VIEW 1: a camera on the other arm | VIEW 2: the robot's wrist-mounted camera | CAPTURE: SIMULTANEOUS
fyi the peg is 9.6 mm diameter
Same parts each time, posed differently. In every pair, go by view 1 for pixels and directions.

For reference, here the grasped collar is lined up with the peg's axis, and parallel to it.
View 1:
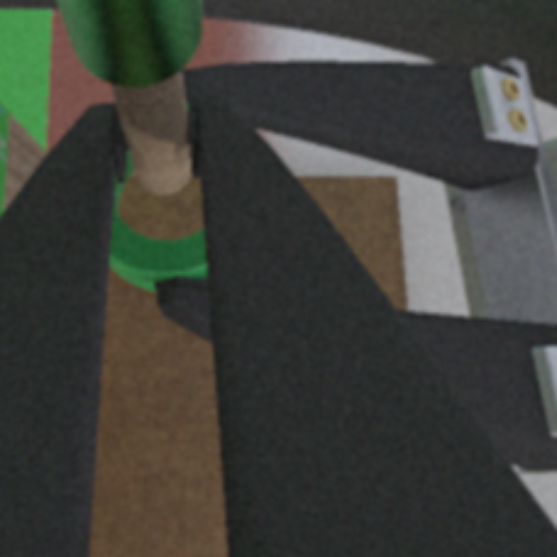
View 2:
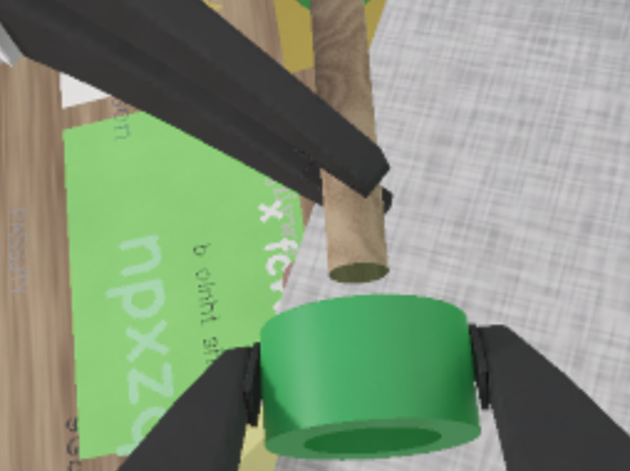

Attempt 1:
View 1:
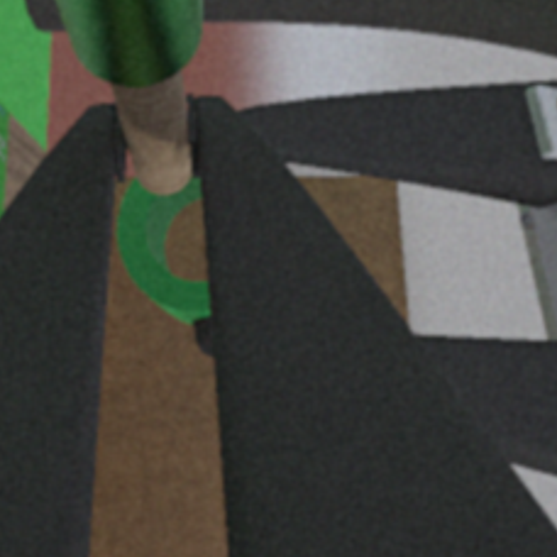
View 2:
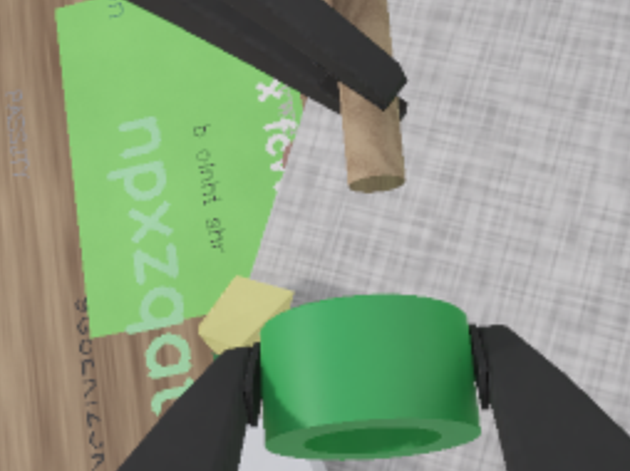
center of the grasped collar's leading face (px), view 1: (198, 225)

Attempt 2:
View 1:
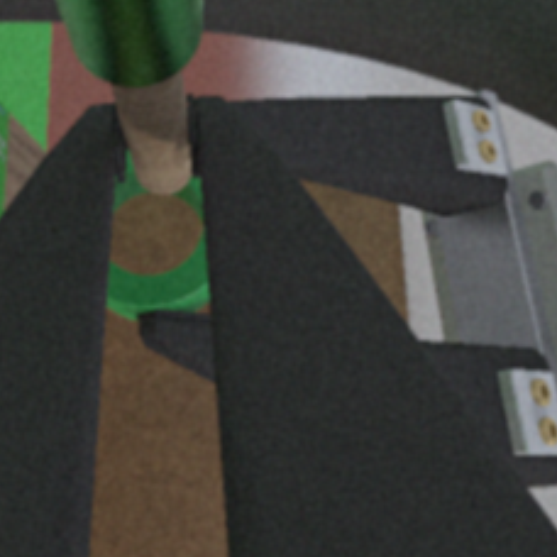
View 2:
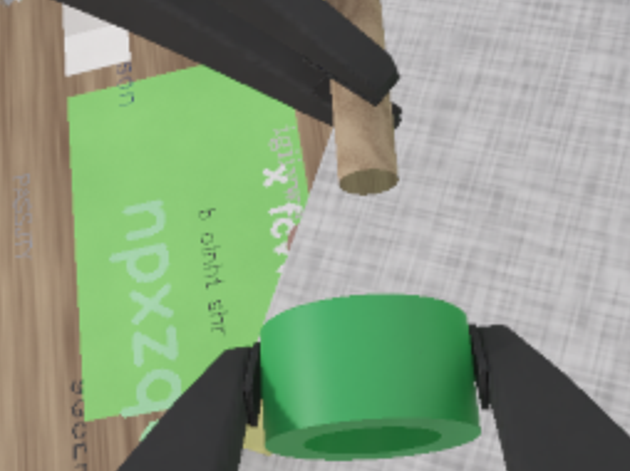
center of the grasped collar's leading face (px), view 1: (148, 219)

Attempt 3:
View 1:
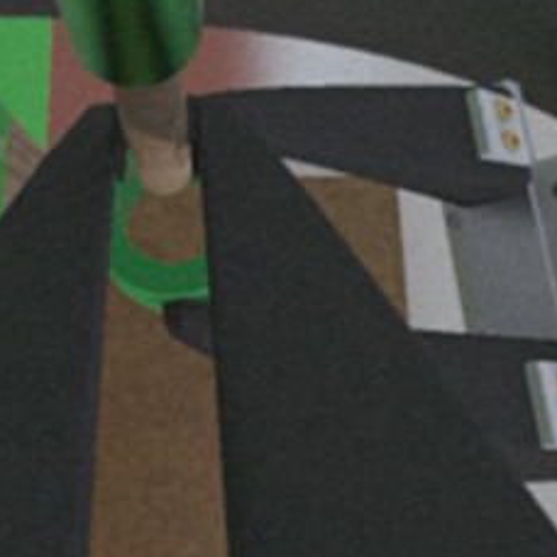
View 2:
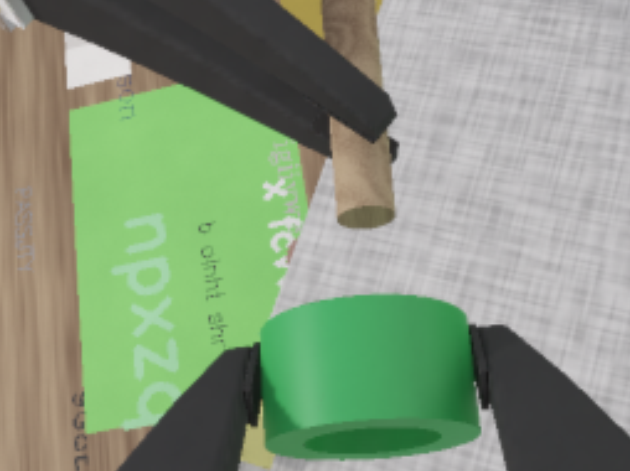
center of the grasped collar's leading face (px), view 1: (173, 206)

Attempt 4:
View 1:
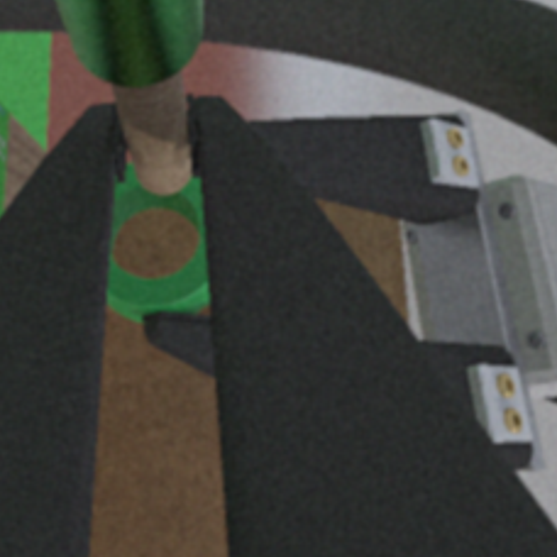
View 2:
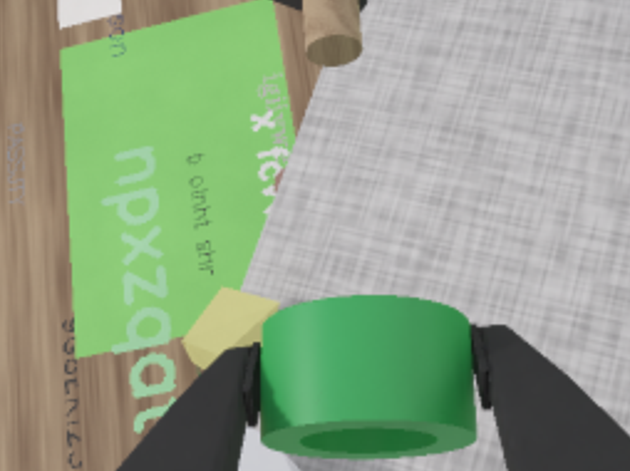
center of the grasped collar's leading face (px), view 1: (151, 229)

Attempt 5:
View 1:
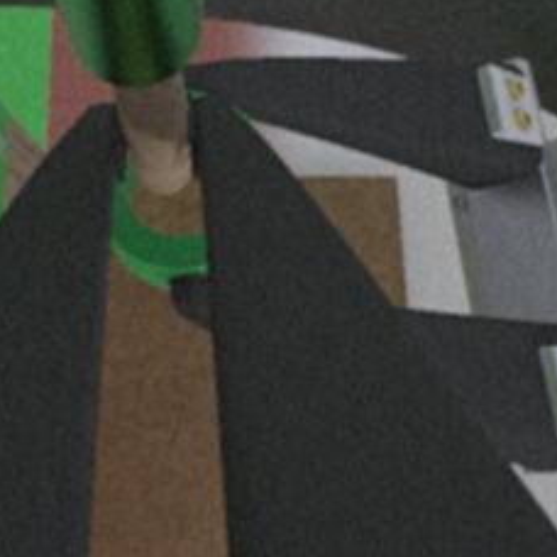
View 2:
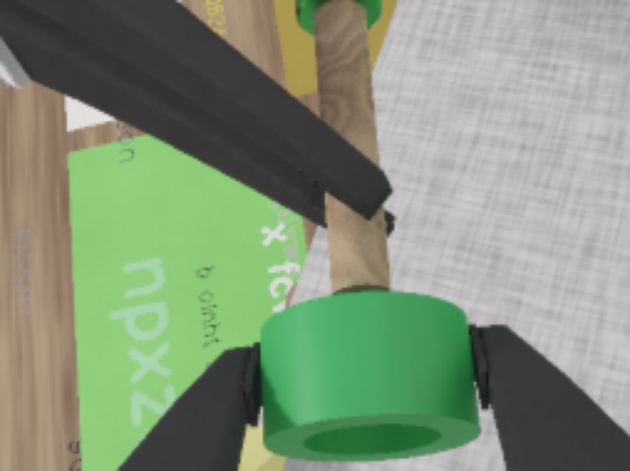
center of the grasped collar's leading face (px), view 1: (180, 176)
